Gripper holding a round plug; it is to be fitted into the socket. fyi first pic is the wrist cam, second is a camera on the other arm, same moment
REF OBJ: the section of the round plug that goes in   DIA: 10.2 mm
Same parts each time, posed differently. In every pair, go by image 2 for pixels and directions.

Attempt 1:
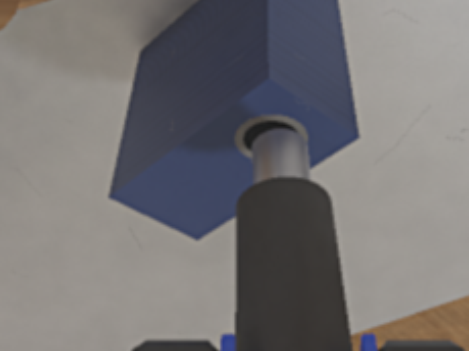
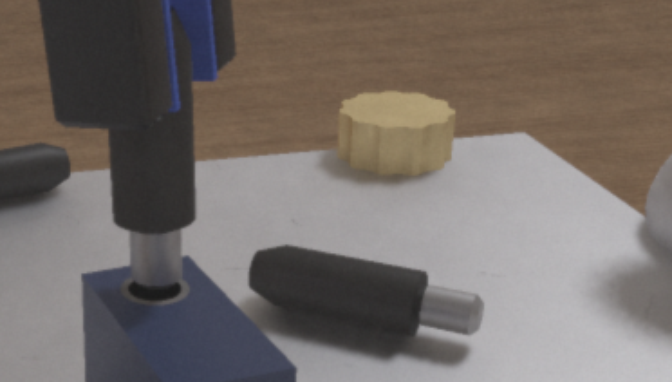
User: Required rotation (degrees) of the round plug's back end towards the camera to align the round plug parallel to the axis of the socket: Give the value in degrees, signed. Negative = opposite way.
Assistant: 2.7
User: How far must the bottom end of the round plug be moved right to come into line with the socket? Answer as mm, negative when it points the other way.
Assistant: -0.4
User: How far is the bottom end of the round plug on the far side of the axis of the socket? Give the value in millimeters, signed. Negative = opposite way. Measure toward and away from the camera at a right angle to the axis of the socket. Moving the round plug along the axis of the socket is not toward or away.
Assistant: 1.4

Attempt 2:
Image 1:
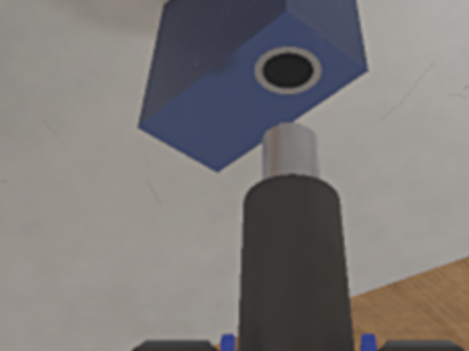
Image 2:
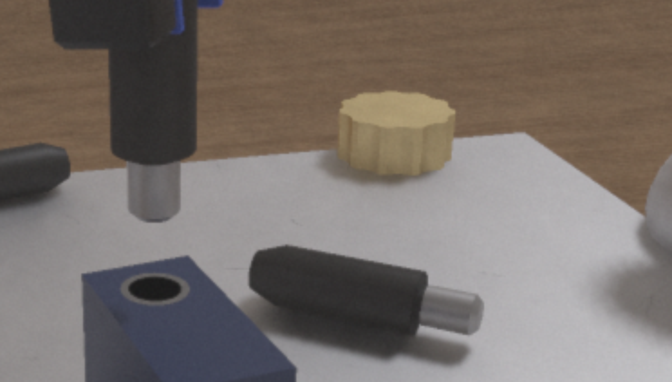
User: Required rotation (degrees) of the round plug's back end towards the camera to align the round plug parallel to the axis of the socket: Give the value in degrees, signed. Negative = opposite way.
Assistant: 0.0
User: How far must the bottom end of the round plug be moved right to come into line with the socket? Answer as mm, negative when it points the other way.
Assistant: 0.0
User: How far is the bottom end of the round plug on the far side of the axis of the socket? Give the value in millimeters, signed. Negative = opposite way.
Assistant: 0.0

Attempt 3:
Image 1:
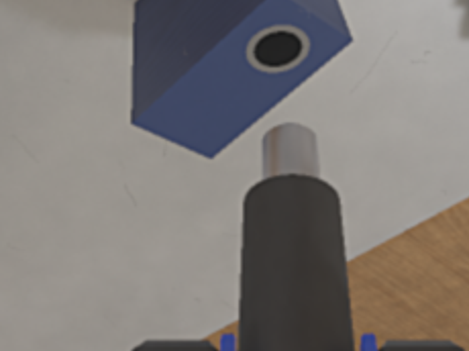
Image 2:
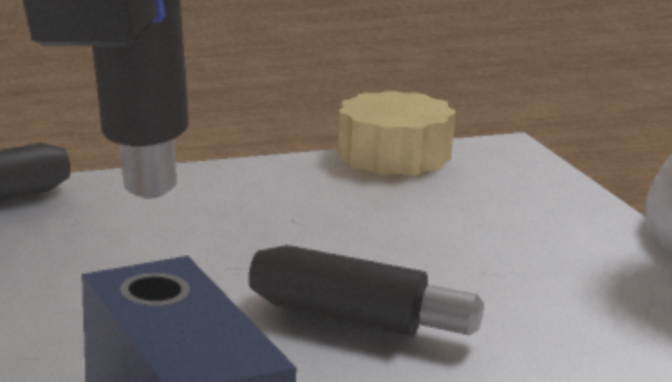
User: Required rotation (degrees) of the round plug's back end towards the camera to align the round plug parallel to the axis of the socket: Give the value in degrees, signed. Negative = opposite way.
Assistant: -8.2
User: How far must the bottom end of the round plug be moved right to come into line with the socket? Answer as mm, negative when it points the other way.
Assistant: 0.6
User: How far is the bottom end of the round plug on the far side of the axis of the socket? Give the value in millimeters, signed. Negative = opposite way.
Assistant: -1.5

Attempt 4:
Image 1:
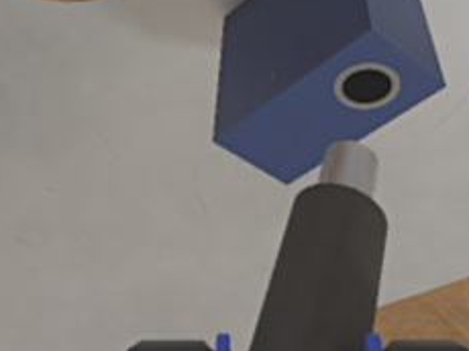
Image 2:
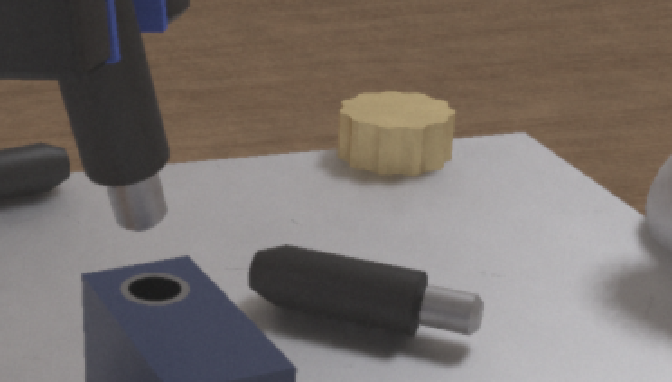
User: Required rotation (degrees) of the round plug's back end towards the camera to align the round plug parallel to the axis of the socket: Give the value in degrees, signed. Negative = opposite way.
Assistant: -12.1
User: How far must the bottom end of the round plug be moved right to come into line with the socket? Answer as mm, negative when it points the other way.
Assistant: 2.1
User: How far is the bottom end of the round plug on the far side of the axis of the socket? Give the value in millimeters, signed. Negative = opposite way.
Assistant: -4.1

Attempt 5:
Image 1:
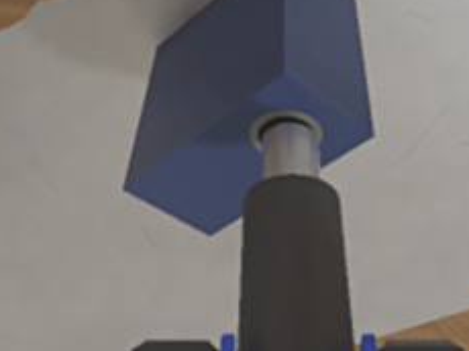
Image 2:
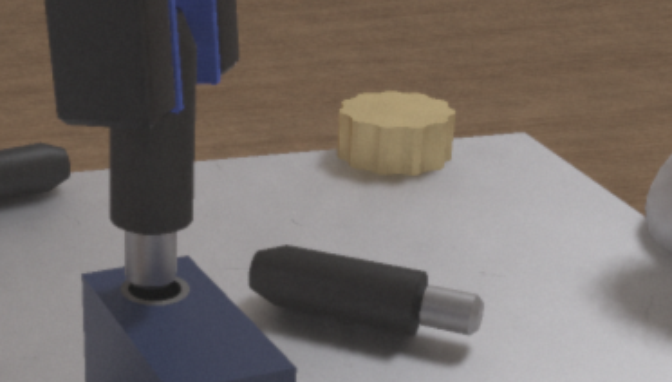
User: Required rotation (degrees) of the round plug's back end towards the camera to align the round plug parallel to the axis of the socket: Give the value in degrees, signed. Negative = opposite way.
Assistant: 0.8
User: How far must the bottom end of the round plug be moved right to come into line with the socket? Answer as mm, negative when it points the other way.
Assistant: 0.8
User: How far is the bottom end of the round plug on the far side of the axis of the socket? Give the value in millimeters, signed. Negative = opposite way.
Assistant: 1.1

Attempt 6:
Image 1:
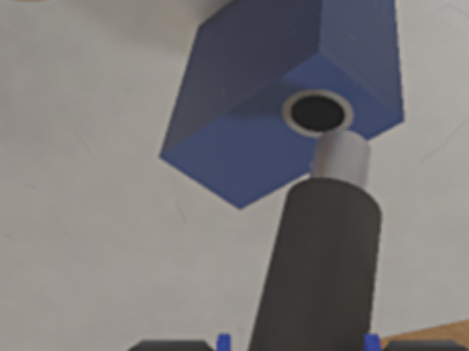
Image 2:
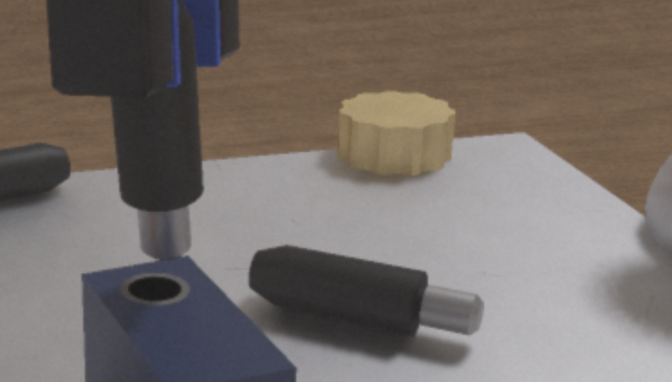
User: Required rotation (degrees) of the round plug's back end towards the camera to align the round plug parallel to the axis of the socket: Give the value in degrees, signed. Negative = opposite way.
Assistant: -6.3
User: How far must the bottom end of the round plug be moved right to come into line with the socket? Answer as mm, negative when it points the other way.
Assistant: -2.3
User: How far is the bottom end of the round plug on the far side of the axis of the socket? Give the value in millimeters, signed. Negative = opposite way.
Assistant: 4.7
